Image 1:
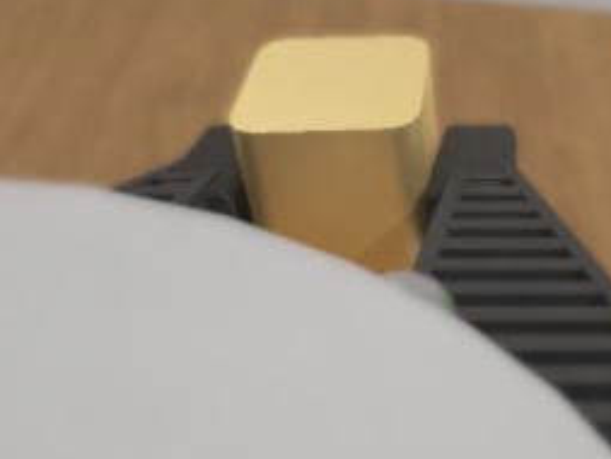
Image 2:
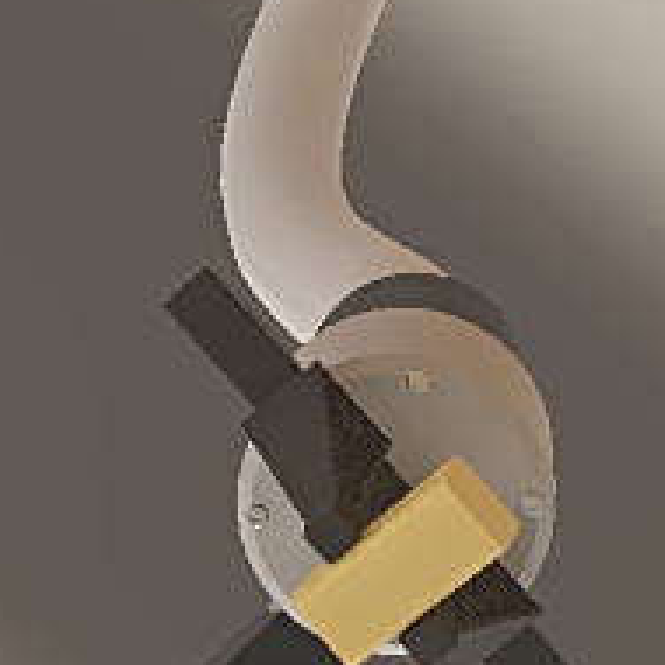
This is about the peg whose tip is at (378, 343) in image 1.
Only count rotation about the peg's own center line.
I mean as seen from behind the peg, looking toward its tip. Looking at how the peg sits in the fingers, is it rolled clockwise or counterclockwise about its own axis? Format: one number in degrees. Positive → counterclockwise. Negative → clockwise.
+5
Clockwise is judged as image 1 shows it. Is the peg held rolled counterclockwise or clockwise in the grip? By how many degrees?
5° counterclockwise
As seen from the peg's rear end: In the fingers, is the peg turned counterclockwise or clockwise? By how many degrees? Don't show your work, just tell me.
5° counterclockwise
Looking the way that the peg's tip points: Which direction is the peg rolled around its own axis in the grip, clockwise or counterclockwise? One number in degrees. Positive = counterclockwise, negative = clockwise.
+5
